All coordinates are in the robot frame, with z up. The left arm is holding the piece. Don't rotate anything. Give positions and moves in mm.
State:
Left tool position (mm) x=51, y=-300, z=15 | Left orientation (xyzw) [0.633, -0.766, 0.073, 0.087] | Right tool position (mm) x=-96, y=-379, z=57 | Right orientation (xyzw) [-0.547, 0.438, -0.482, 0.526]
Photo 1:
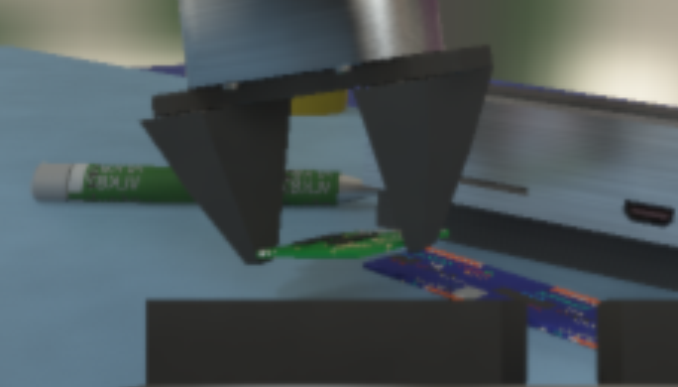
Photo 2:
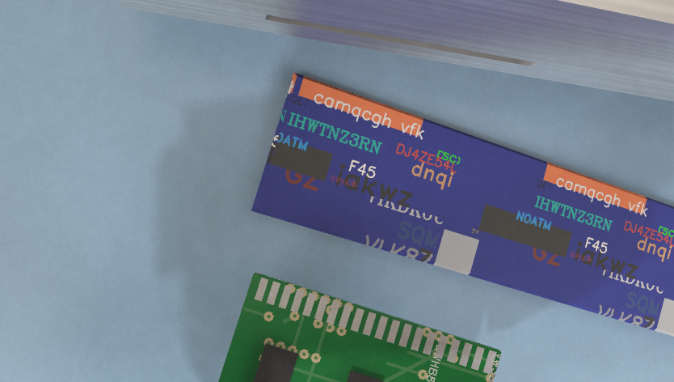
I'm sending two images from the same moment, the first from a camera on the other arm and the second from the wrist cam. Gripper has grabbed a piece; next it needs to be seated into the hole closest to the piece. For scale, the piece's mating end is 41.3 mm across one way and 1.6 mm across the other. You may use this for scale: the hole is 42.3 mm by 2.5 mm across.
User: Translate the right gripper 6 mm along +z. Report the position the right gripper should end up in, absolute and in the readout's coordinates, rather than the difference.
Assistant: x=-96, y=-379, z=63
